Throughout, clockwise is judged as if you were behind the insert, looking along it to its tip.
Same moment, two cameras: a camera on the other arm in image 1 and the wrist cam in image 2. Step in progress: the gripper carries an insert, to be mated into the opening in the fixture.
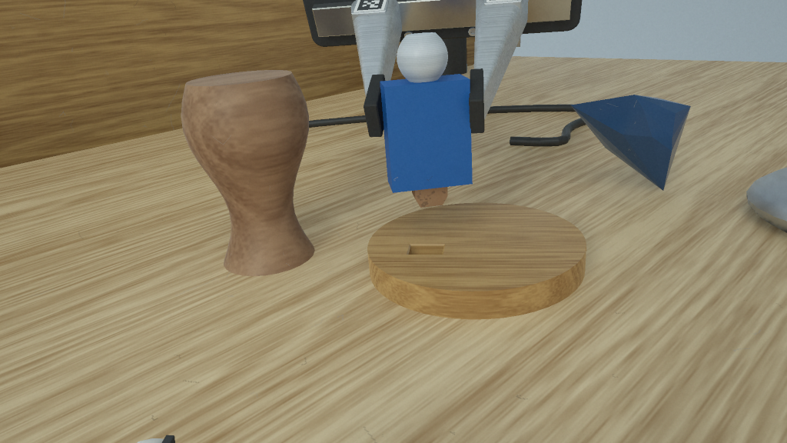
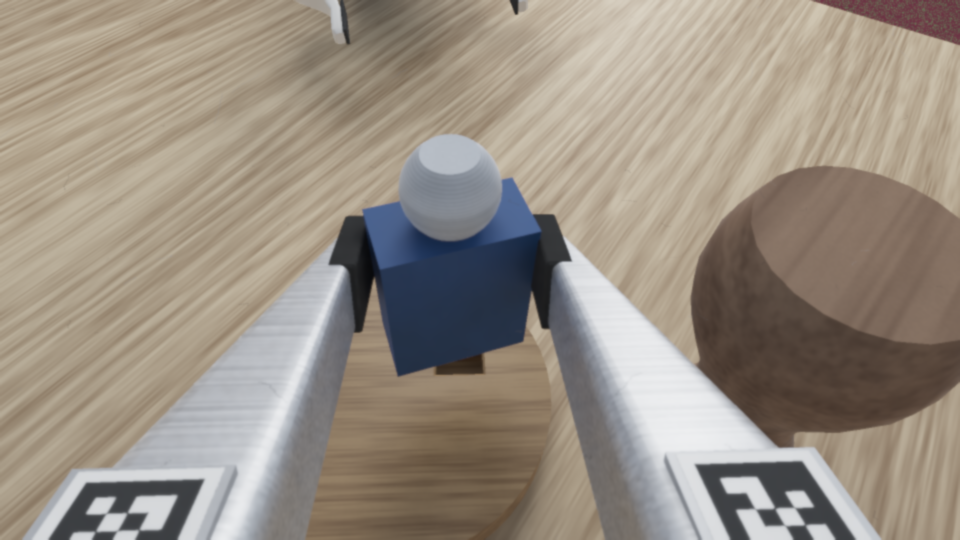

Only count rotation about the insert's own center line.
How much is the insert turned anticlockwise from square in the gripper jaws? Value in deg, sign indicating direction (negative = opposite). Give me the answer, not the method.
16
